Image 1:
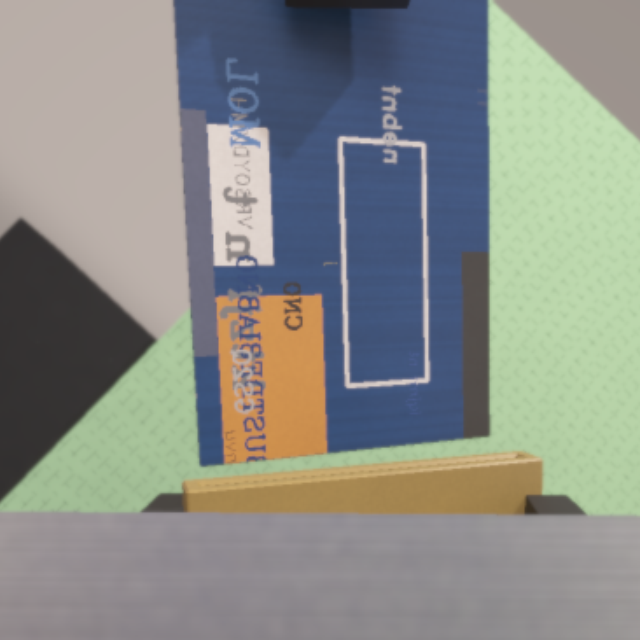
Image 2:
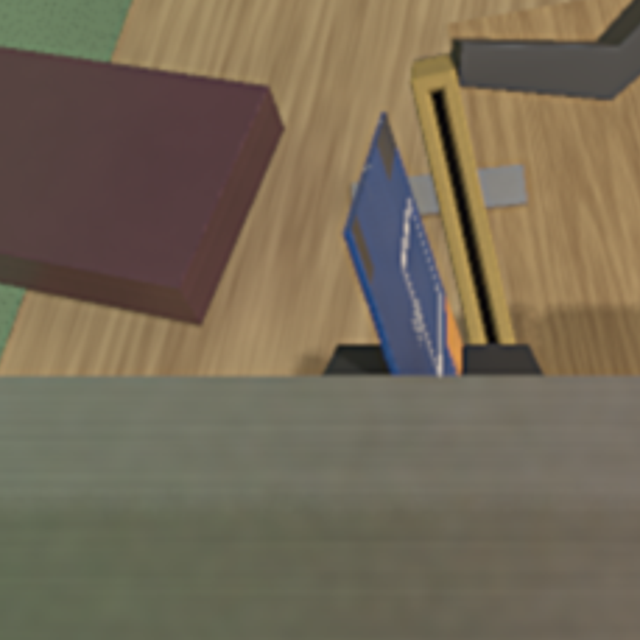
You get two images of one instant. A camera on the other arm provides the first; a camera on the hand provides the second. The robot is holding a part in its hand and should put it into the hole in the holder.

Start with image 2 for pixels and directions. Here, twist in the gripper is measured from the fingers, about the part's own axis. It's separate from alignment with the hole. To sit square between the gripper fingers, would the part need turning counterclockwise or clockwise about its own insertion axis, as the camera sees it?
Clockwise
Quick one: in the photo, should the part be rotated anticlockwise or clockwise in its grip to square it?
It should be rotated clockwise in its grip.
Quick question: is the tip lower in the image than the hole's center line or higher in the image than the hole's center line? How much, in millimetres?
2.0 mm lower
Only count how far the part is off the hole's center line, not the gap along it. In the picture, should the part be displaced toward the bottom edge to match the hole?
No
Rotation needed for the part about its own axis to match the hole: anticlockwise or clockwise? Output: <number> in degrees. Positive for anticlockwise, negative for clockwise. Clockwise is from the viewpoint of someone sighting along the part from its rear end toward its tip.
-5
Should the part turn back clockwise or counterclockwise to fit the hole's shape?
clockwise
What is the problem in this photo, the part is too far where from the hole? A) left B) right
A
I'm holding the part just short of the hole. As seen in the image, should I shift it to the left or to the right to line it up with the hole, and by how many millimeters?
To the right, 6.4 mm
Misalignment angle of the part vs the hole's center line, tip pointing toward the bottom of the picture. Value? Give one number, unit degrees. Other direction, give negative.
0
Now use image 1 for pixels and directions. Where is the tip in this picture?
(355, 450)
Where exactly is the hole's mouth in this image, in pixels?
(371, 468)
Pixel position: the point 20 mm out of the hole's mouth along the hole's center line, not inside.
(369, 347)
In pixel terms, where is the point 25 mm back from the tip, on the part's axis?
(351, 305)
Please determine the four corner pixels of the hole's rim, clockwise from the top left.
(202, 482), (514, 454), (521, 456), (203, 485)
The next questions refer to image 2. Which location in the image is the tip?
(433, 264)
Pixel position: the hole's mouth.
(471, 250)
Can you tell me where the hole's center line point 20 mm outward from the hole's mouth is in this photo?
(476, 281)
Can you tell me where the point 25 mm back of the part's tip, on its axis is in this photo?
(433, 307)
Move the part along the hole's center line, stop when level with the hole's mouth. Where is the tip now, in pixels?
(433, 261)
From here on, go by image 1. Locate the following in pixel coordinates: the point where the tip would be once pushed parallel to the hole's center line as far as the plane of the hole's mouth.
(356, 461)
